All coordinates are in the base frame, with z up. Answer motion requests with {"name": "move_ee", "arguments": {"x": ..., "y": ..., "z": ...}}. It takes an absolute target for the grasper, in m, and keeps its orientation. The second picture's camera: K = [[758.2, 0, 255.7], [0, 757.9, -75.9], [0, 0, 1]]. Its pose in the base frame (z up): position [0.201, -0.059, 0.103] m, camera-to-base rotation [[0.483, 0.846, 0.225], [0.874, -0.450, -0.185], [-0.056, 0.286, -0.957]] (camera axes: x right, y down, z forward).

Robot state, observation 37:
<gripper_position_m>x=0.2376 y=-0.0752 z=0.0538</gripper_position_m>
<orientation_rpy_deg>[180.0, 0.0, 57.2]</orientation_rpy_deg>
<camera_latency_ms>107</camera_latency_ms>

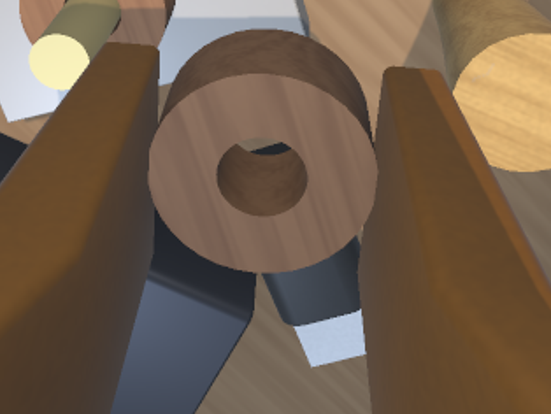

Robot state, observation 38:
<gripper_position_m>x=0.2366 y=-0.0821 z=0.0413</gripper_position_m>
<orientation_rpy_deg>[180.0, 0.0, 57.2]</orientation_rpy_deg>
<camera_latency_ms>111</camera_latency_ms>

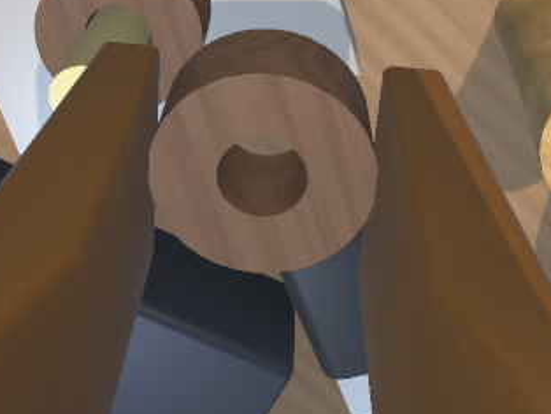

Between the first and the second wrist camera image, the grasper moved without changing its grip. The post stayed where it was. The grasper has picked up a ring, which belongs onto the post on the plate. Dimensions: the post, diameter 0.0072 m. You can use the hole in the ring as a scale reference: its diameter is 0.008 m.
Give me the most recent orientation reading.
[180.0, 0.0, 57.2]
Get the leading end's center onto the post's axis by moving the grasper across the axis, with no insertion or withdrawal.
{"name": "move_ee", "arguments": {"x": 0.2262, "y": -0.0973, "z": 0.0413}}
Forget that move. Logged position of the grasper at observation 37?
x=0.2376 y=-0.0752 z=0.0538
